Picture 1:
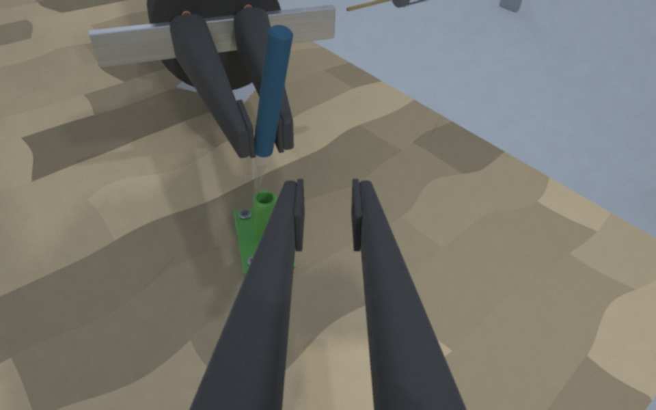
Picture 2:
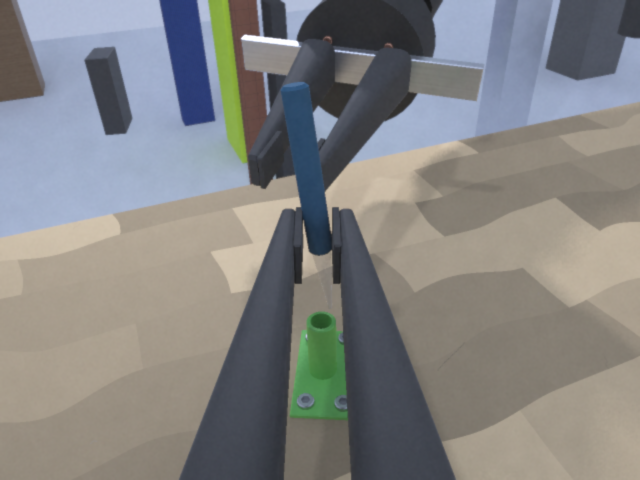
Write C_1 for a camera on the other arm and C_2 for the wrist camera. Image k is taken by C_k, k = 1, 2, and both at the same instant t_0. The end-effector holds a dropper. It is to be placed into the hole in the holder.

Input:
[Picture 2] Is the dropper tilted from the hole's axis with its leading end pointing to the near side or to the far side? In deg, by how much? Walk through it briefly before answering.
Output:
Leading end at [330, 307]
50 mm back along its center line: [309, 181]
If it were straight, that would be at [327, 189]
The difference has a component of 11.0 px to the far side
At about 1.53 px/mm, that's 11.0 / 1.53 = 7.2 mm
Its tail end leans asin(7.2 / 50) = 8° that way, so its leading end points to the near side
Answer: Near side, 8 degrees
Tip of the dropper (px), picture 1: [256, 189]
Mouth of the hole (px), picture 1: [264, 197]
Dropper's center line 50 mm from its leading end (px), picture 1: [270, 103]
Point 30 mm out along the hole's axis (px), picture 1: [262, 146]
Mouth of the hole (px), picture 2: [321, 321]
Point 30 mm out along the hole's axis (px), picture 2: [318, 257]
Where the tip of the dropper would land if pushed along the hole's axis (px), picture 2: [330, 320]
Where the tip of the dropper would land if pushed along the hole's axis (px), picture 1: [257, 199]
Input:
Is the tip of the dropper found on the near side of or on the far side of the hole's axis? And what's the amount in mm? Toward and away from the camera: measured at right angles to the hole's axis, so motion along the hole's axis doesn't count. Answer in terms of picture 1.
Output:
Near side, 0.9 mm
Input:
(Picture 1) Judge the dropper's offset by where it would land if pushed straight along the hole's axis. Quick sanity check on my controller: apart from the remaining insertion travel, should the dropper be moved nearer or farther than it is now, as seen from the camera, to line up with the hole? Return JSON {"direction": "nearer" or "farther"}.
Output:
{"direction": "farther"}
